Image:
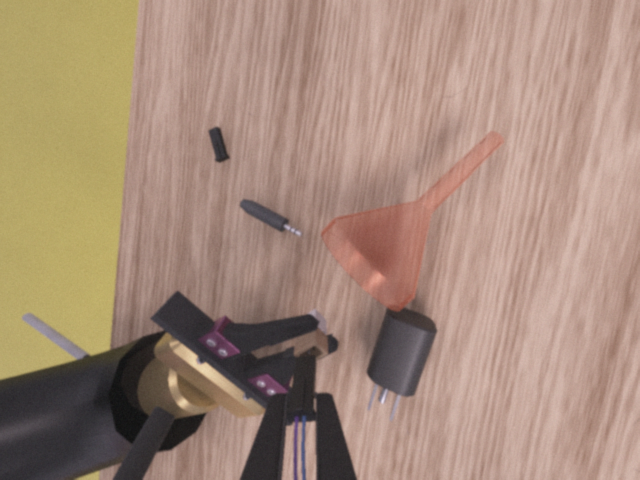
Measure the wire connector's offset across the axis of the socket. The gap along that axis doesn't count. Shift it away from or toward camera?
Toward

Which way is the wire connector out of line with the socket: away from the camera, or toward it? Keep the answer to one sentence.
It is out of line away from the camera.

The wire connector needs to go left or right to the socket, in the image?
Right

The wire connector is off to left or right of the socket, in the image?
Left

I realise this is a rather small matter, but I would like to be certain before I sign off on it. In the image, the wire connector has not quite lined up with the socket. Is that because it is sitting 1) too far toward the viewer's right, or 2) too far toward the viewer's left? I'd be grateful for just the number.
2

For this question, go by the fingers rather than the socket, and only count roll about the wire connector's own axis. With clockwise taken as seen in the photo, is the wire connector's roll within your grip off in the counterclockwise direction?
Yes

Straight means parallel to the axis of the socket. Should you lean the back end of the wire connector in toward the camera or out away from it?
toward

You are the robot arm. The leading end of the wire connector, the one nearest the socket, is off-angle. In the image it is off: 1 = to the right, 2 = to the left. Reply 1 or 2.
1

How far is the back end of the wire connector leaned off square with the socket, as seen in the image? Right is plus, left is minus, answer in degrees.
-3°

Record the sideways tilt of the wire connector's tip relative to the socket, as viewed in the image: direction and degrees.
Right, 3°

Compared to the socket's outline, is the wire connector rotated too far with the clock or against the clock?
with
